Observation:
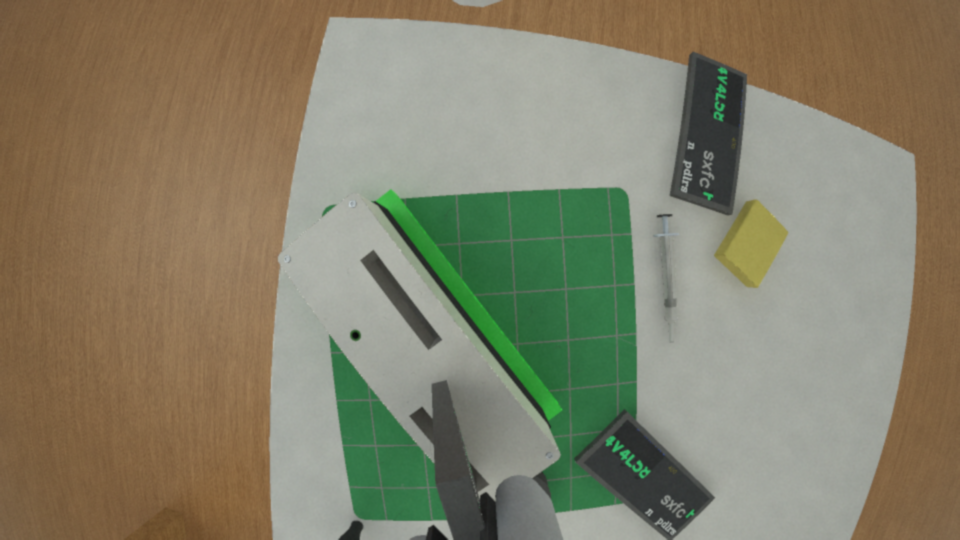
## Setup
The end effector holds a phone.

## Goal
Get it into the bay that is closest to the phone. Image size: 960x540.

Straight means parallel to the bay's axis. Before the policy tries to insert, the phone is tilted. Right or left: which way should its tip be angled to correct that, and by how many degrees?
Right, 5 degrees
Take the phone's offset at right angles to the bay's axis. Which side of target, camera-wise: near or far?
Near.
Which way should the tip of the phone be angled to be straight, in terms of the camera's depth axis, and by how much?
Toward the camera, 6°
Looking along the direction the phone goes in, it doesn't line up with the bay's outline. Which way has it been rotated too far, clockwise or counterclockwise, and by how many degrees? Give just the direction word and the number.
clockwise 24
